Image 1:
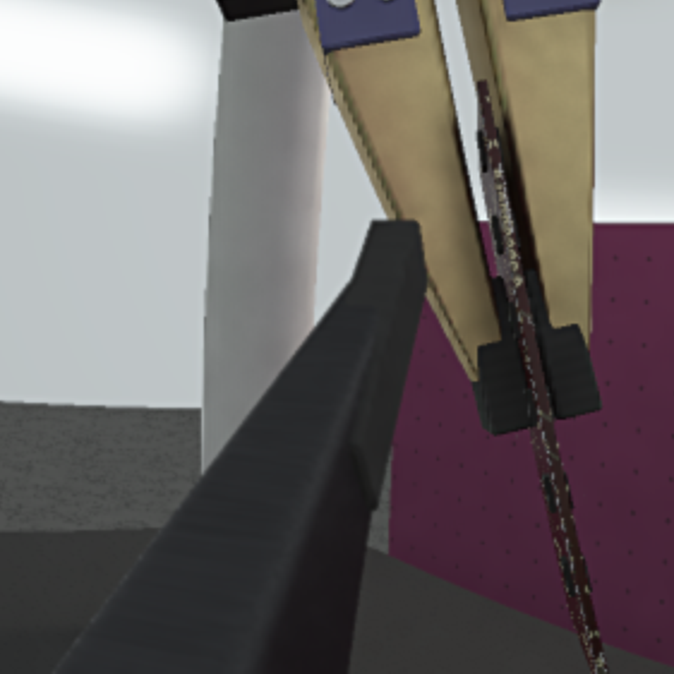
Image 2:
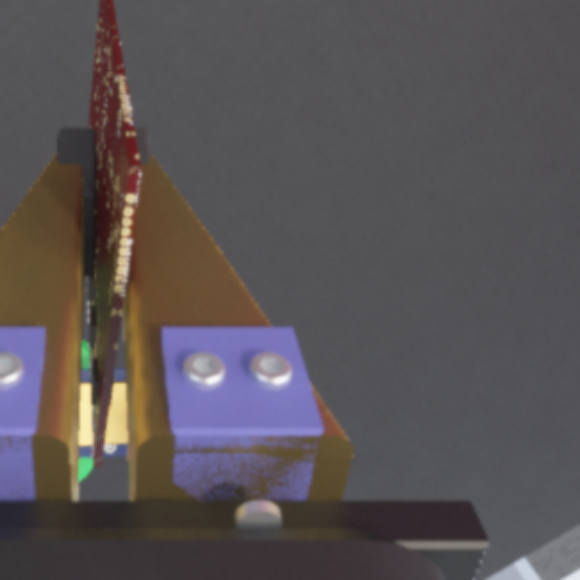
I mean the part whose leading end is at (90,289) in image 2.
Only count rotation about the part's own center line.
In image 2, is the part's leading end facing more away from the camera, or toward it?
Away
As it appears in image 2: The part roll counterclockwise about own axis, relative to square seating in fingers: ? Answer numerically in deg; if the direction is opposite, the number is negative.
2
